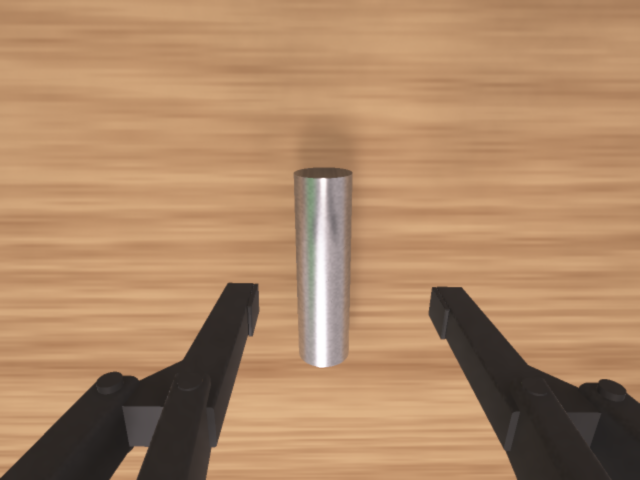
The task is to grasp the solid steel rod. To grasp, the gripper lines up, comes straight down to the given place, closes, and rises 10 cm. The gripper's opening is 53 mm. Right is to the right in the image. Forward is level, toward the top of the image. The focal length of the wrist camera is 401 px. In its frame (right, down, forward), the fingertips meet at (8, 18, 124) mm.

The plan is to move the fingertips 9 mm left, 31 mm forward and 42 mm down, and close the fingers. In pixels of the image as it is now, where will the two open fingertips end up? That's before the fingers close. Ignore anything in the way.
(246, 171) and (385, 174)

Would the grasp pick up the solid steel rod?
Yes.

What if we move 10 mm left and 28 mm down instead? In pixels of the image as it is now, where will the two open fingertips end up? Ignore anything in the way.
(242, 261) and (383, 264)

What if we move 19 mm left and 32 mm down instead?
(219, 257) and (358, 260)
